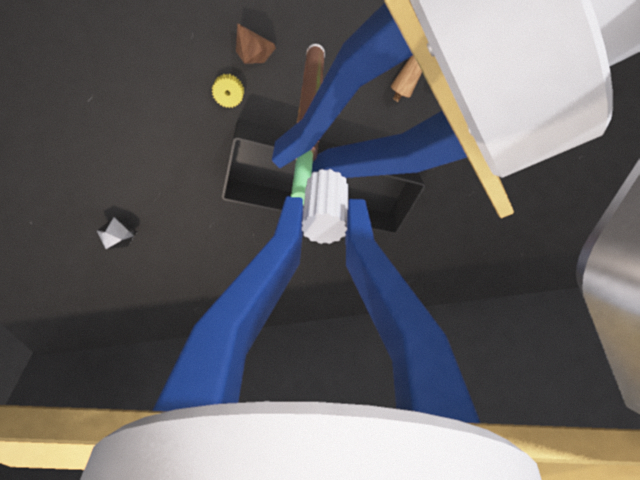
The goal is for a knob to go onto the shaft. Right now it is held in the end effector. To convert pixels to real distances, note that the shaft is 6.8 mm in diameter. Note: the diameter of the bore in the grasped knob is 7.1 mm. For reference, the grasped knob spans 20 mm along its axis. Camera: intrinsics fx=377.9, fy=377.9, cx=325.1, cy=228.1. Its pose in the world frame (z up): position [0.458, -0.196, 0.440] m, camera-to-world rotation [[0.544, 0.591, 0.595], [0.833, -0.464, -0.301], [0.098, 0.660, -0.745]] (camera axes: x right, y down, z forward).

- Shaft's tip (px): [300, 199]
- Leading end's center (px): [326, 185]
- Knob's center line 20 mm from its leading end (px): [324, 227]
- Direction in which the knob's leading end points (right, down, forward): [0.04, -0.75, 0.66]
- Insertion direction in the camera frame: [0.03, -0.74, 0.67]
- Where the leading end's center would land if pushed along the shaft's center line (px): [326, 181]
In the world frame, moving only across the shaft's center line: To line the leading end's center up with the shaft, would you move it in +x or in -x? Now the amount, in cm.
+x, 0.19 cm
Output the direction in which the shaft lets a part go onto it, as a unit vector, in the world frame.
[-0.02, 0.16, -0.99]
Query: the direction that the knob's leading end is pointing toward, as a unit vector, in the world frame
[-0.03, 0.19, -0.98]
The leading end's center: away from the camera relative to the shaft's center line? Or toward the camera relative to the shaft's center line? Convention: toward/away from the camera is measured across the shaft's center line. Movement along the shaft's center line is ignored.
Toward
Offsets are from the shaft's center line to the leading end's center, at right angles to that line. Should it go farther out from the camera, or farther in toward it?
Farther out from the camera, 9.5 mm.
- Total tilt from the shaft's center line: 2°
